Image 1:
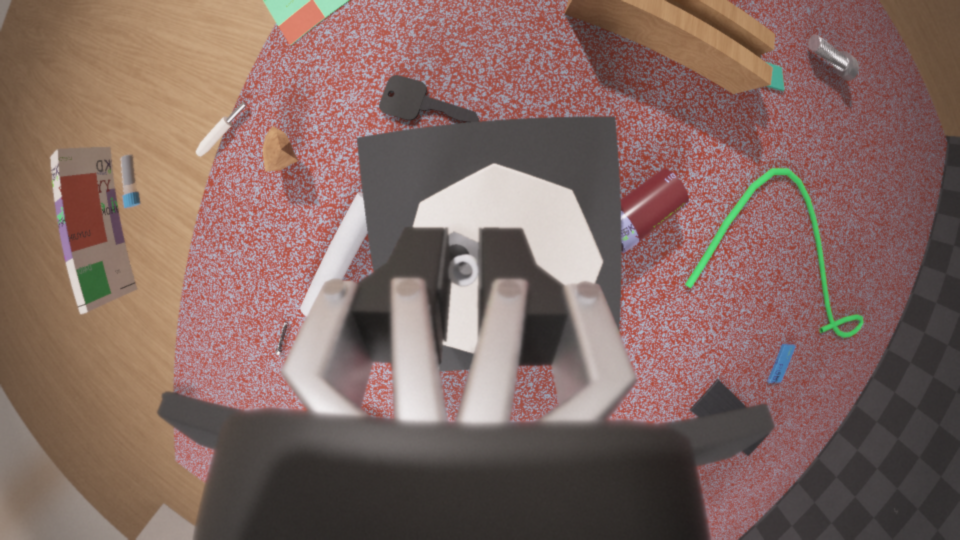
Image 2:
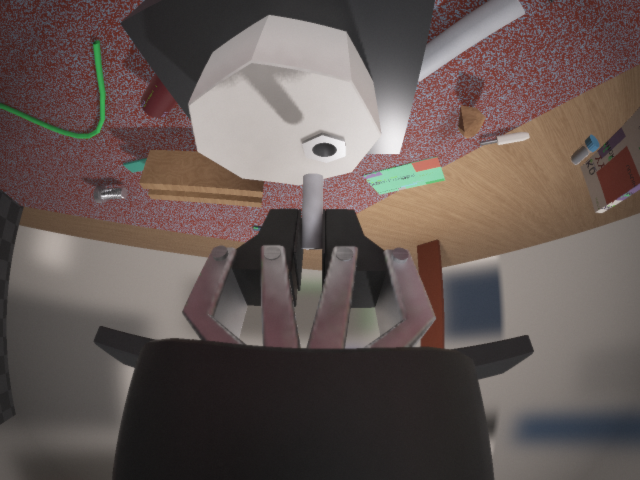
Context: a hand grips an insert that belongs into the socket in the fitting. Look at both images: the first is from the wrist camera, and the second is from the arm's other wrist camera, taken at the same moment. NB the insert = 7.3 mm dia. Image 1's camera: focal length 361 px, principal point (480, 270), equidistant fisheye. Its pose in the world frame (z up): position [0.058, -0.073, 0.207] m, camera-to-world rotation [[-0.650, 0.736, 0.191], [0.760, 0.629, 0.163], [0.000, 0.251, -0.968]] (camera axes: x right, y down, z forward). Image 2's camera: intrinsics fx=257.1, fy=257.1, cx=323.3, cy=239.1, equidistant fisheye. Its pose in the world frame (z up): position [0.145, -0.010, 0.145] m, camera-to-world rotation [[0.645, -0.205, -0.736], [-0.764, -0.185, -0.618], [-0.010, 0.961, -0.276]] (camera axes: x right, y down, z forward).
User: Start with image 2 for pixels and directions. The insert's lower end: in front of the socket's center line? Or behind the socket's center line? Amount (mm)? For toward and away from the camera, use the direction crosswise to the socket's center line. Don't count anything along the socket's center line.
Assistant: 0.0 mm

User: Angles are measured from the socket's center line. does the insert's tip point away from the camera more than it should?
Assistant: no

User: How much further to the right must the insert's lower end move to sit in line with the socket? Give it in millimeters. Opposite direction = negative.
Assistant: +3.9
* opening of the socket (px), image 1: (456, 257)
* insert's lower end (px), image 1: (466, 266)
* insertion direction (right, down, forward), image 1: [0.00, -0.25, 0.97]
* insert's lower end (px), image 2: (313, 176)
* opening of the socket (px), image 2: (324, 150)
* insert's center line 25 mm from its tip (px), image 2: (311, 246)
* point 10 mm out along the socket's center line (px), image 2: (324, 172)
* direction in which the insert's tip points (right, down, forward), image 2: [0.01, -1.00, 0.08]
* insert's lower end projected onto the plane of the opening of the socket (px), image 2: (314, 149)
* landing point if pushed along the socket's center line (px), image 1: (467, 258)

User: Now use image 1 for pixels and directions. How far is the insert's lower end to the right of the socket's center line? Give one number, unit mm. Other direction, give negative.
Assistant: +3.9

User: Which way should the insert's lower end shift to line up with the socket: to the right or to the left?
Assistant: left
